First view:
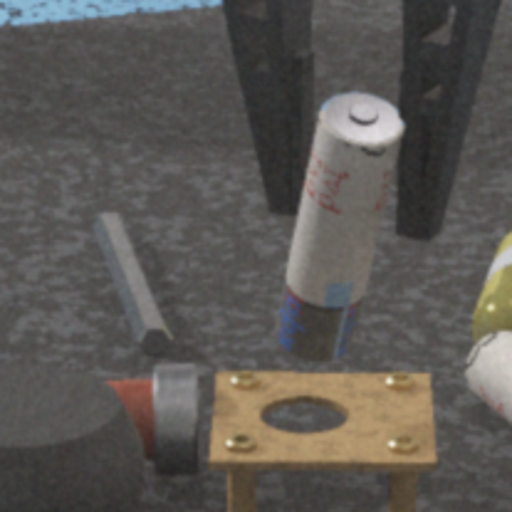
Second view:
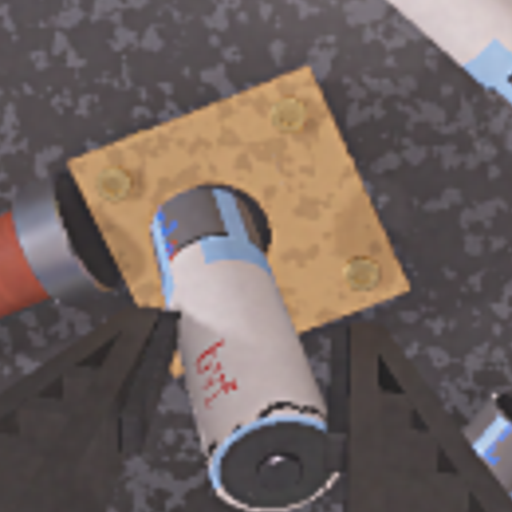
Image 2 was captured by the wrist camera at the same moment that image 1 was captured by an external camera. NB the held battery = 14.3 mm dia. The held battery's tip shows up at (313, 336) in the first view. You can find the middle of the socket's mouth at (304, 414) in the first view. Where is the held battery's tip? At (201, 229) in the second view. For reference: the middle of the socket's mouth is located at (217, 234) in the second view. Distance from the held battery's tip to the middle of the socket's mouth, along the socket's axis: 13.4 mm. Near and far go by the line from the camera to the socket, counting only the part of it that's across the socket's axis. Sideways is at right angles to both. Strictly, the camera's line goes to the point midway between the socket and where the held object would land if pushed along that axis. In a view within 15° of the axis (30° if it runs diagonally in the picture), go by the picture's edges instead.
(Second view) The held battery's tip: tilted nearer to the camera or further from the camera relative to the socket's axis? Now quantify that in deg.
nearer, 7 degrees

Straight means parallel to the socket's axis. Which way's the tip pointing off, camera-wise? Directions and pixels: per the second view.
Toward the camera.

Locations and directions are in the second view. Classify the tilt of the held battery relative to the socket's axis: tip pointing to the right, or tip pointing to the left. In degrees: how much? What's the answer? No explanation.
left, 19 degrees

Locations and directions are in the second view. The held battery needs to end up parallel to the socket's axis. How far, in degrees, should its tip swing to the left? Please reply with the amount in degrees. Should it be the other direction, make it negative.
-19

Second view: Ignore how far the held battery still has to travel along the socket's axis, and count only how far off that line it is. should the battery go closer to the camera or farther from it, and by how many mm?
farther from the camera, 4.6 mm

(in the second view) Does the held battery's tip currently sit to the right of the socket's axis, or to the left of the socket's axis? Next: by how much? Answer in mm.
left, 2.4 mm

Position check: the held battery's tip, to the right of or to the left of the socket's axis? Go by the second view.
left
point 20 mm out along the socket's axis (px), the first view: (305, 312)
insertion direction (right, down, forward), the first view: [0.03, 0.89, 0.45]
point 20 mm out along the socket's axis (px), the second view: (200, 280)
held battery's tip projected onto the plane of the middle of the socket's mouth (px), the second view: (212, 201)
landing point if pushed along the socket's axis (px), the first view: (313, 403)
